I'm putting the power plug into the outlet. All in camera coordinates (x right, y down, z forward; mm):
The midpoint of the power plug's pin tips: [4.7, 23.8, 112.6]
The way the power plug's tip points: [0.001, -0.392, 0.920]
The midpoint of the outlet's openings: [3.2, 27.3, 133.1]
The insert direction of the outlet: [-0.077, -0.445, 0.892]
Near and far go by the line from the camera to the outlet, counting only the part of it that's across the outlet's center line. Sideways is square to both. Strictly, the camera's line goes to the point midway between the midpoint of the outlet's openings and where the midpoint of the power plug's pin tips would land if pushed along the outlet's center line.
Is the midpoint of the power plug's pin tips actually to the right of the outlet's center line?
yes
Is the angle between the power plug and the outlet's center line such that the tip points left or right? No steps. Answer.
right
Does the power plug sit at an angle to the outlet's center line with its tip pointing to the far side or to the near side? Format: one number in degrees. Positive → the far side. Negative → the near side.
4
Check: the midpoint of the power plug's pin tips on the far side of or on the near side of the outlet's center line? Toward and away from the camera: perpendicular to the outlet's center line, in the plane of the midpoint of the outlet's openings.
near side
